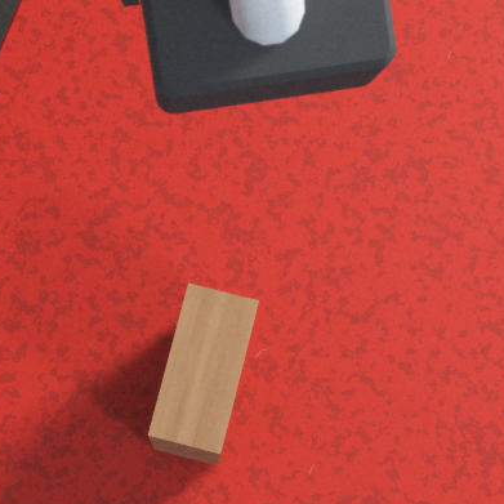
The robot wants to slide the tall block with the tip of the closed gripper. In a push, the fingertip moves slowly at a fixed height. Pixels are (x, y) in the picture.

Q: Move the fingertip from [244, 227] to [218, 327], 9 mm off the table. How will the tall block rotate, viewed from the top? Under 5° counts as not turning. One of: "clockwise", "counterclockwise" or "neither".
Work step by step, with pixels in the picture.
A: In the picture, it goes mostly down.
The center of mass is at [203, 378]. Projected to the push's height, it's at [203, 386].
The push's line passes through the center of mass.
Pushing down, through the center of mass, slides it with almost no turn.
Answer: neither
